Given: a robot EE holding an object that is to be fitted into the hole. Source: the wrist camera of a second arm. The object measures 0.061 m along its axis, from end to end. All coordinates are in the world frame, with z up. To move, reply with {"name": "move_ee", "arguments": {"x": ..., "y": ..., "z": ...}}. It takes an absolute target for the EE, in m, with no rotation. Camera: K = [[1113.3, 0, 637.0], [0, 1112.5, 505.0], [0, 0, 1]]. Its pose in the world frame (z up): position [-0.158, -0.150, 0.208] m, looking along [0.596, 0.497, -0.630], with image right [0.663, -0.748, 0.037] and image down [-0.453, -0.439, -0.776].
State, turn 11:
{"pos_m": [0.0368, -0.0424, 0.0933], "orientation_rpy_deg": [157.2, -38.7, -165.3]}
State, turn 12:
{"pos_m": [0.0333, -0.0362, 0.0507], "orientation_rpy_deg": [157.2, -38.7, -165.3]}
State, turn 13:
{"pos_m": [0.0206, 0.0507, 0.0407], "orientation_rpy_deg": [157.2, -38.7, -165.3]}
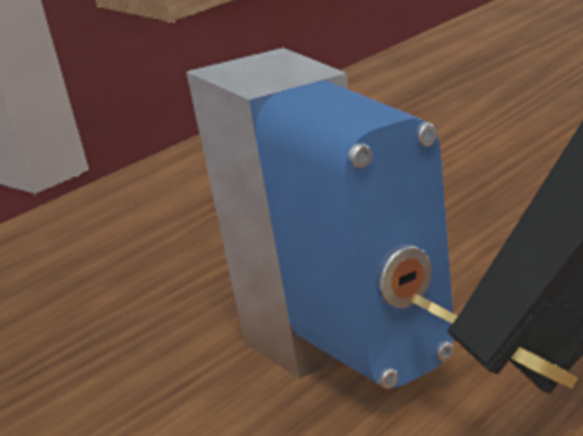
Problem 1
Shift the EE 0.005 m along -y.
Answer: {"name": "move_ee", "arguments": {"x": 0.0206, "y": 0.0457, "z": 0.0407}}

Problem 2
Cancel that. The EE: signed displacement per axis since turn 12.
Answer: [-0.0127, 0.0869, -0.0100]

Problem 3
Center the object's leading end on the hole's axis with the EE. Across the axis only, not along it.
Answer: {"name": "move_ee", "arguments": {"x": 0.0215, "y": 0.0507, "z": 0.0455}}
